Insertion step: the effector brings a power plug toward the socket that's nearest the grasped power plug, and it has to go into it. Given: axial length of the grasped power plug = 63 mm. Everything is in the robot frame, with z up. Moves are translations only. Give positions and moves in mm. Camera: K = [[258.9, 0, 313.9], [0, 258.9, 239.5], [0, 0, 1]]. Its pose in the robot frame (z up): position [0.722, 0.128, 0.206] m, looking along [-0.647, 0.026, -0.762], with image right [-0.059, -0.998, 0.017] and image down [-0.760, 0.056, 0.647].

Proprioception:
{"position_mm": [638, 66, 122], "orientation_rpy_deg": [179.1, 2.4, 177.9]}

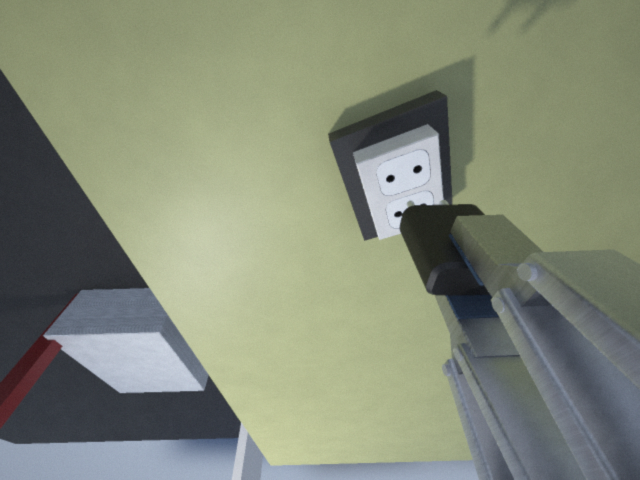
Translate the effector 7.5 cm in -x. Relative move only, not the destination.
[-75, 0, 0]
